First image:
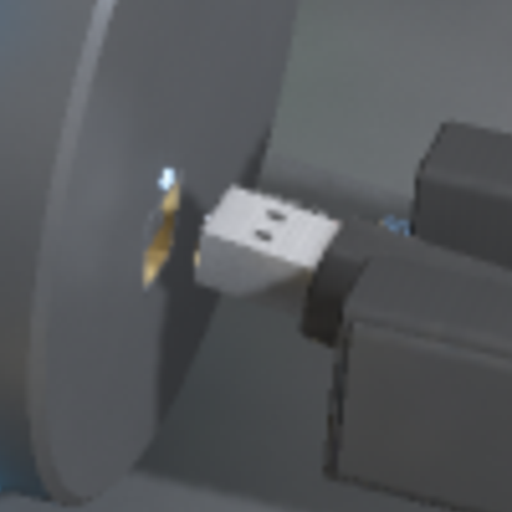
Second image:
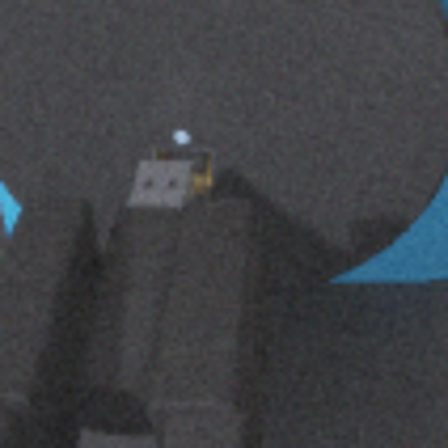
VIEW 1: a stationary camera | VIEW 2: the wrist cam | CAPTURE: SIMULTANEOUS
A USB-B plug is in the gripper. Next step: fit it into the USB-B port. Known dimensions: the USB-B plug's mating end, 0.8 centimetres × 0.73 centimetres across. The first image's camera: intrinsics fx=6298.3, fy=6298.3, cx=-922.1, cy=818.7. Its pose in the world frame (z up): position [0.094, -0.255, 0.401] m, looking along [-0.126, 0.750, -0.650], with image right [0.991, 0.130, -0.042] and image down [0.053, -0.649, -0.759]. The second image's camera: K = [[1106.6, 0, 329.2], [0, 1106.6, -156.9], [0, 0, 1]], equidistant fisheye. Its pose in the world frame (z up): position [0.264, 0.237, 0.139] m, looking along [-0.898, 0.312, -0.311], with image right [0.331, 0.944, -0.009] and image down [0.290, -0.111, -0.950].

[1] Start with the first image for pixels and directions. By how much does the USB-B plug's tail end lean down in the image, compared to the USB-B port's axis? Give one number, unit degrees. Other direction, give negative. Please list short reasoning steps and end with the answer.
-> Tip at (209, 236)
10 mm back along its center line: (305, 269)
If it were straight, that would be at (307, 260)
The difference has a component of 9.6 px down in the image
At about 10.36 px/mm, that's 9.6 / 10.36 = 0.9 mm
Its tail end leans asin(0.9 / 10) = 5° that way, so its tip points up in the image
So: 5

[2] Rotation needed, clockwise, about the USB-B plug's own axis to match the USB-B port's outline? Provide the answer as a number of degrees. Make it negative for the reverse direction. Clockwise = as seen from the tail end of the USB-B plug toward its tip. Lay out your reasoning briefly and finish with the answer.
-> Across its tip, its midline runs from (203, 265) to (214, 207)
Matched to the USB-B port, that would run from (203, 266) to (215, 206)
So it's rolled about 2° counterclockwise
So: 2

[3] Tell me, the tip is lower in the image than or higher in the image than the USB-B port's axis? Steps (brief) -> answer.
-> Tip at (209, 236), USB-B port at (160, 235)
Gap along the axis ≈ 5.4 mm
Pushed straight in, it lands at (156, 223)
Its miss has a component of 10.6 px up in the image
Scale that way ≈ 10.24 px/mm
Offset = 10.6 / 10.24 = 1.0 mm
So: Higher

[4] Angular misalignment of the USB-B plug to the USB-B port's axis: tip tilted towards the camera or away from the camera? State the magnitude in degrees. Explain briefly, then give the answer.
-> If it were straight, the USB-B plug would be seen about 77° from end-on
It's seen about 79° from end-on
Its tail end leans 79 - 77 = 2° away from the camera, so its tip points towards the camera
So: Towards, 2°

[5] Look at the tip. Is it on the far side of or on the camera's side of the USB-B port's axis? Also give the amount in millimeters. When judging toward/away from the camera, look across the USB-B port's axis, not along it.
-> Camera's side, 2.8 mm

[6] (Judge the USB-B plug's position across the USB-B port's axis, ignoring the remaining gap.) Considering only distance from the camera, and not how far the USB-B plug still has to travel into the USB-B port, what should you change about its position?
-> Move it farther from the camera
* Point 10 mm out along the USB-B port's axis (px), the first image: (257, 259)
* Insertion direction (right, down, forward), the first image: [-0.89, -0.27, 0.37]
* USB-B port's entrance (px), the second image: (184, 171)
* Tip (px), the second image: (169, 177)
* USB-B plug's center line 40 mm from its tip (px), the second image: (124, 374)
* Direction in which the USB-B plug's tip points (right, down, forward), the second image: [0.03, -0.40, 0.92]
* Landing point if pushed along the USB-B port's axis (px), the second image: (173, 158)

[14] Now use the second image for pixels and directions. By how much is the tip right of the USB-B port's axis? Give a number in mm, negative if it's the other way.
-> -2.2

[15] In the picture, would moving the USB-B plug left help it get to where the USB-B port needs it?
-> No

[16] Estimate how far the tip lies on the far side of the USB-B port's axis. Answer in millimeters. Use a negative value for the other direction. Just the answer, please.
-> -2.0

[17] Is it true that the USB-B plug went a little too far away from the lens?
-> No
